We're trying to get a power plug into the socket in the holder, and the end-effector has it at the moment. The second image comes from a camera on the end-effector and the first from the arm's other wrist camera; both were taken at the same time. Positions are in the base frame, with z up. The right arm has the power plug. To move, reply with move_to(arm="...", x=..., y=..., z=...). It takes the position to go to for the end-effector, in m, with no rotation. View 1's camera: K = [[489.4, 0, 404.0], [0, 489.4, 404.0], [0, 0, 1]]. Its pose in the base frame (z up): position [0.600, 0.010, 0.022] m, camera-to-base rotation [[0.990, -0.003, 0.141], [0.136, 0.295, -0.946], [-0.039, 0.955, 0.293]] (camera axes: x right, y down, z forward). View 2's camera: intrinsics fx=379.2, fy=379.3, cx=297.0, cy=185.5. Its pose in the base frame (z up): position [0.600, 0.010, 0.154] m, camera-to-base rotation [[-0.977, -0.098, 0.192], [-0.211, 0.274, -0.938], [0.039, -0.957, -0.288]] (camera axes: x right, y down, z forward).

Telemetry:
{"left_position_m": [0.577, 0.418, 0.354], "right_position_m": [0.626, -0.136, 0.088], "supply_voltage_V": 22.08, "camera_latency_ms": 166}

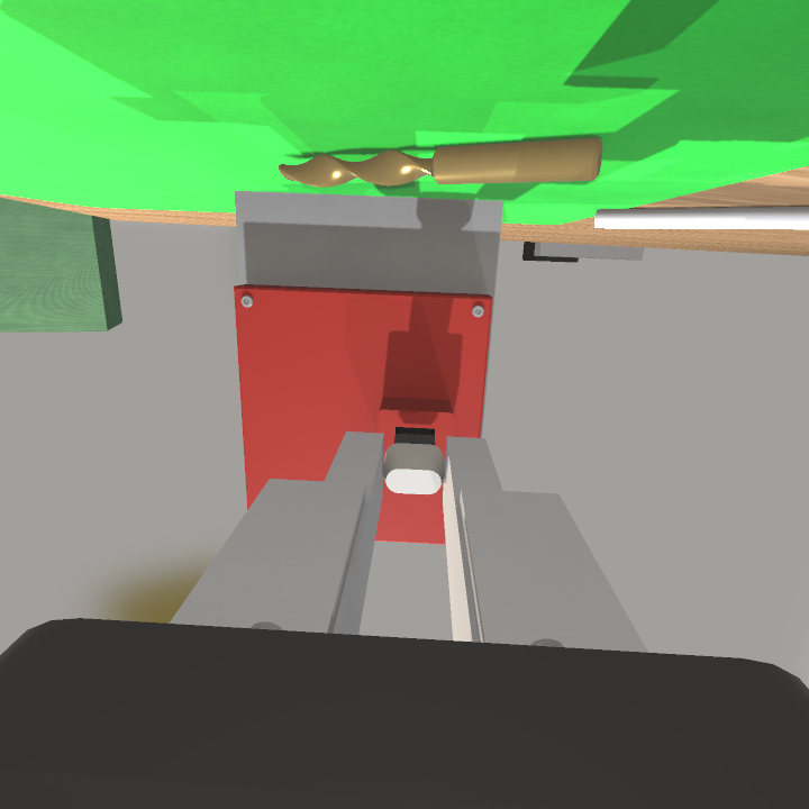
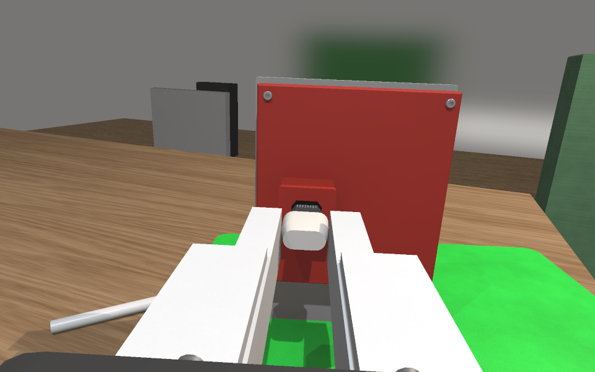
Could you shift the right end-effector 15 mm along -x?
move_to(arm="right", x=0.611, y=-0.136, z=0.088)

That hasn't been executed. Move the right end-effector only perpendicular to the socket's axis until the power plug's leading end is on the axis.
move_to(arm="right", x=0.626, y=-0.136, z=0.088)
